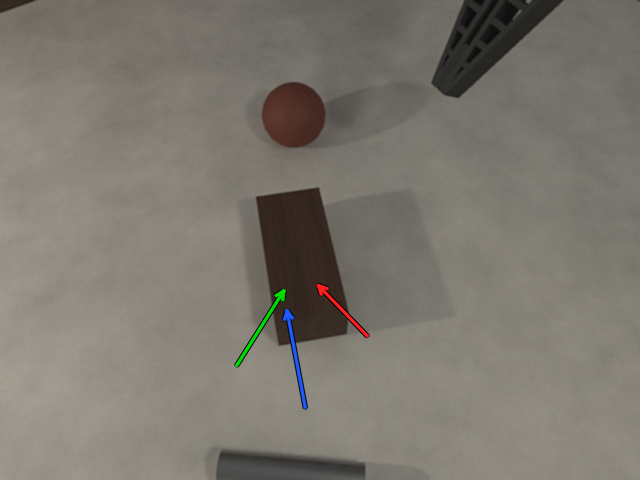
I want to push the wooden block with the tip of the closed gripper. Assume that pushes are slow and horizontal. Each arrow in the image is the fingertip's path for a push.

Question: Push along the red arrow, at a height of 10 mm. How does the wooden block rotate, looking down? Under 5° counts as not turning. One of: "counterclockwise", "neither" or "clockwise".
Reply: clockwise
